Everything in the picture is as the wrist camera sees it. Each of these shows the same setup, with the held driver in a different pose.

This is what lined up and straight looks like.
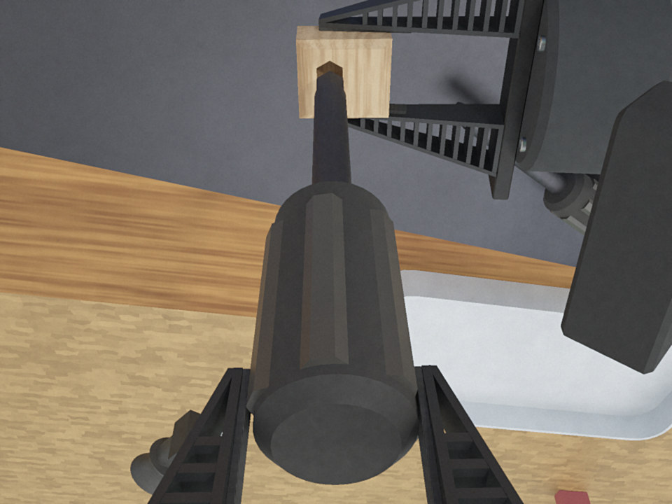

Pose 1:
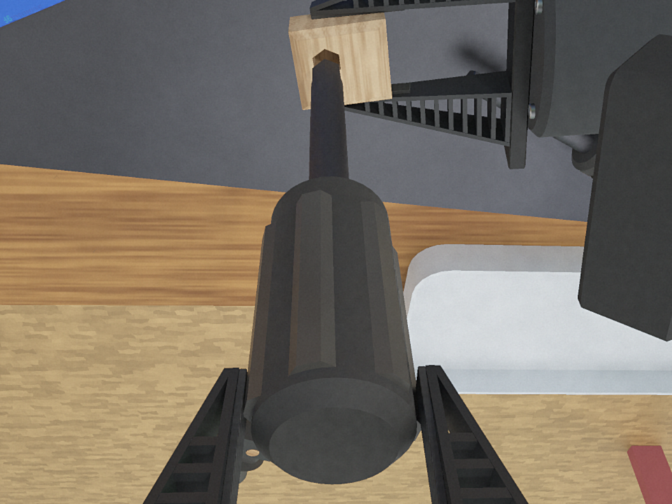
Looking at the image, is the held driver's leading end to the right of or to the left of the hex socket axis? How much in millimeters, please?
0.0 mm
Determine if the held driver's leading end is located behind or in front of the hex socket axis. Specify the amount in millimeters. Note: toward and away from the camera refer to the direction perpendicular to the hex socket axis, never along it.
0.1 mm in front
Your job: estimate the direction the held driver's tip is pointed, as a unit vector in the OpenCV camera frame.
[-0.02, -0.63, 0.78]
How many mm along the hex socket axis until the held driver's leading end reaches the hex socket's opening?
7.2 mm

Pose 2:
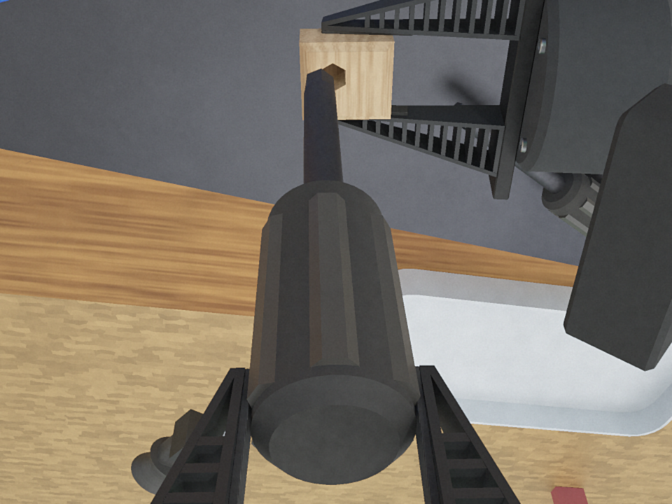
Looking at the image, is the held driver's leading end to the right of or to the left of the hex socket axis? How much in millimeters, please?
4.5 mm left
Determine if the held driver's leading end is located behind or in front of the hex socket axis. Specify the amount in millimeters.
2.5 mm in front
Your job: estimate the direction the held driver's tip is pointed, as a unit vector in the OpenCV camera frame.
[-0.04, -0.61, 0.79]
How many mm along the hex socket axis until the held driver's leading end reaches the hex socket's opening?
9.4 mm

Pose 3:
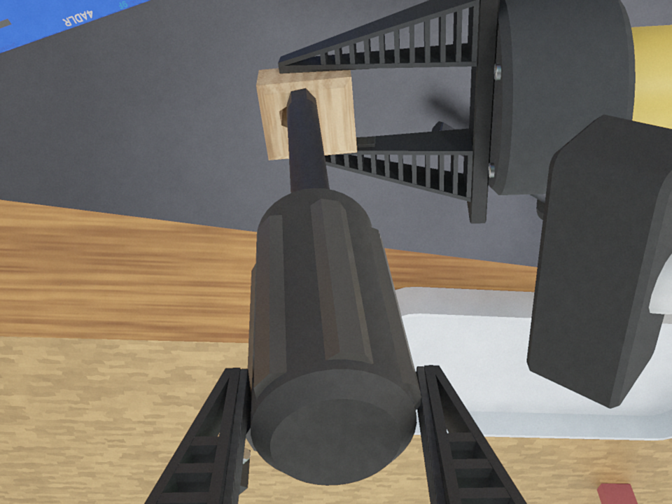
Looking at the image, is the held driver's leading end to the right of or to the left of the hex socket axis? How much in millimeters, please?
2.3 mm right
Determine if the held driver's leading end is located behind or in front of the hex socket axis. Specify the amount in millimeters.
6.4 mm in front
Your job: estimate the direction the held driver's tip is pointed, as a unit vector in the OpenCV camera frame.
[-0.08, -0.57, 0.82]
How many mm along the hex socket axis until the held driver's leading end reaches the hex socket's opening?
1.3 mm

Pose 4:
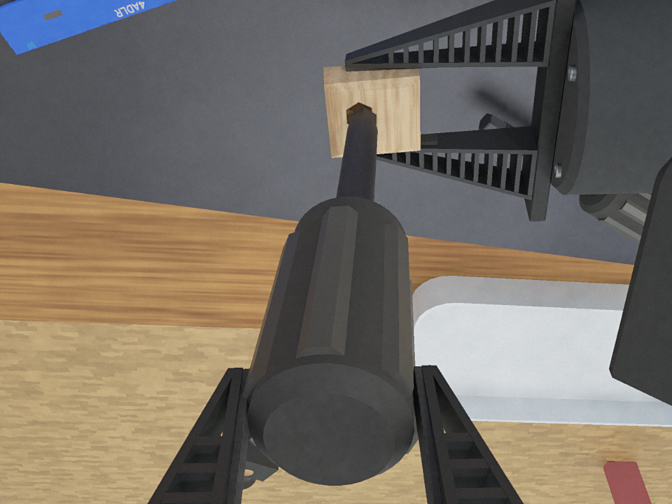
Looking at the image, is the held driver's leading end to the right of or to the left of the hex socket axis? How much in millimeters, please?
1.2 mm right
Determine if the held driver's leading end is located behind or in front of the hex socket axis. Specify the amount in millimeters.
1.2 mm behind
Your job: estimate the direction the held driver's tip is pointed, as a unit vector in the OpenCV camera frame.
[0.07, -0.52, 0.85]
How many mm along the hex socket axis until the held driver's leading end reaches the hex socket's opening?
1.5 mm

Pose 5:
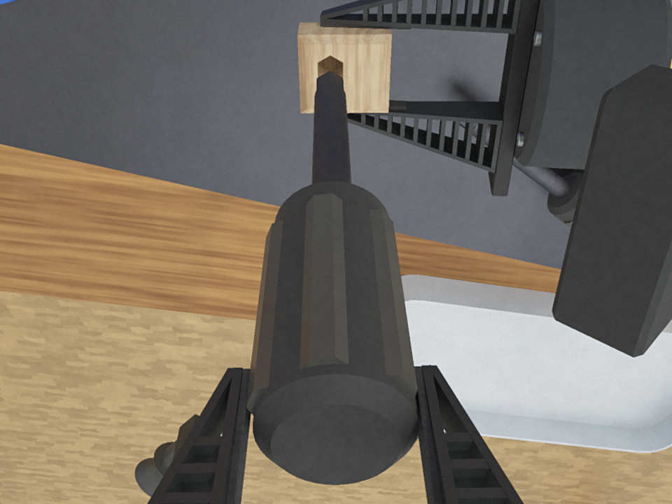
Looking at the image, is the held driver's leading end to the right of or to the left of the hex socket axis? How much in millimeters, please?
0.1 mm right
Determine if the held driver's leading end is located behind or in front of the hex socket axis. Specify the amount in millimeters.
0.1 mm behind
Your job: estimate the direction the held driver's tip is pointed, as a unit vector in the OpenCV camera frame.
[-0.01, -0.61, 0.80]
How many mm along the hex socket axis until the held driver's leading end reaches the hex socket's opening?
12.8 mm

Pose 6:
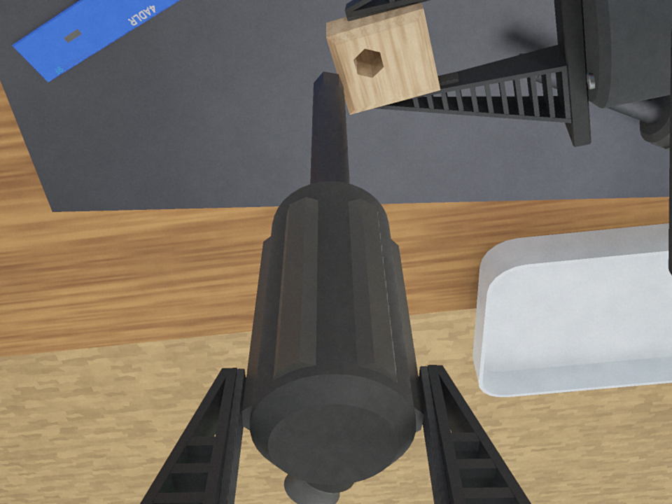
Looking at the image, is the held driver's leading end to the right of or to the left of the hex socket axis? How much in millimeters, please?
13.1 mm left
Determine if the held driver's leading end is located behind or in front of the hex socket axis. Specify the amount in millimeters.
5.3 mm behind
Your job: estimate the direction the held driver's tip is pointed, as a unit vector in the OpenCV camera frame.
[-0.01, -0.61, 0.80]
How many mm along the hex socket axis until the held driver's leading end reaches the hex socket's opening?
1.9 mm

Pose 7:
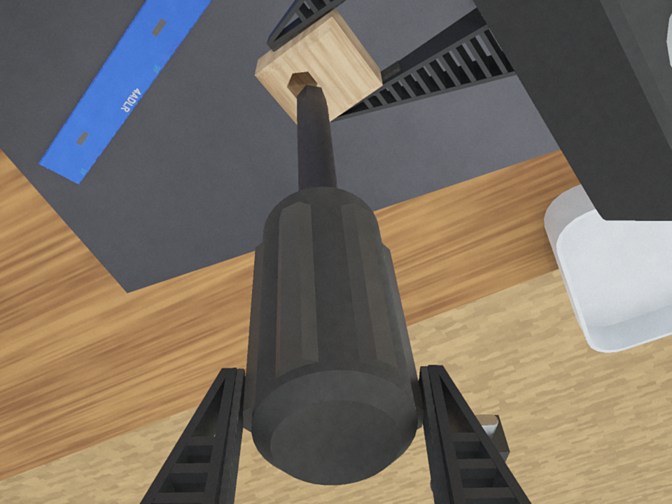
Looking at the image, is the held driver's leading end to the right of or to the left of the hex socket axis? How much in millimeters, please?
3.2 mm right
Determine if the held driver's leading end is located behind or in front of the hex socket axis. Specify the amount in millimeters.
3.9 mm behind
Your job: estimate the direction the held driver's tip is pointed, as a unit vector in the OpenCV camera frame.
[-0.06, -0.58, 0.82]
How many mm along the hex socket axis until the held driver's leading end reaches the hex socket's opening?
0.4 mm
